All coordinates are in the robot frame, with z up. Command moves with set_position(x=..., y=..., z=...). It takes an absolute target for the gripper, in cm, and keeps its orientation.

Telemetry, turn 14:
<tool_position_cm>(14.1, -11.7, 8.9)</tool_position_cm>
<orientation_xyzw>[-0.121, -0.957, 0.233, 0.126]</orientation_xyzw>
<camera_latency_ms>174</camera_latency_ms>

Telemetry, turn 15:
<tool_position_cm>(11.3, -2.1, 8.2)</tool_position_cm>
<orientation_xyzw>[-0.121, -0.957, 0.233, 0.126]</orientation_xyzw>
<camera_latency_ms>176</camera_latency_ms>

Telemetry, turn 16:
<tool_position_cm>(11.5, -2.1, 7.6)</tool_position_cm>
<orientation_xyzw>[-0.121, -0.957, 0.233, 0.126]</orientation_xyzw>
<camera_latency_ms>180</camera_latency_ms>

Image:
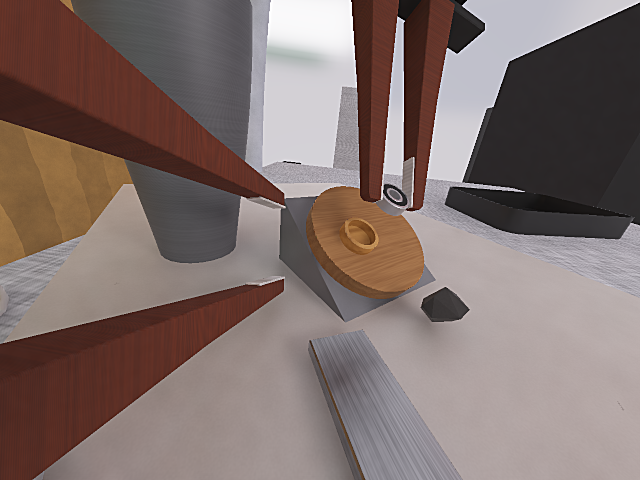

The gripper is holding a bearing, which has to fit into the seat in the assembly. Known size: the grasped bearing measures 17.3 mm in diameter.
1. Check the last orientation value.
[-0.121, -0.957, 0.233, 0.126]
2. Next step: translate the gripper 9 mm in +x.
set_position(x=12.4, y=-2.1, z=7.6)
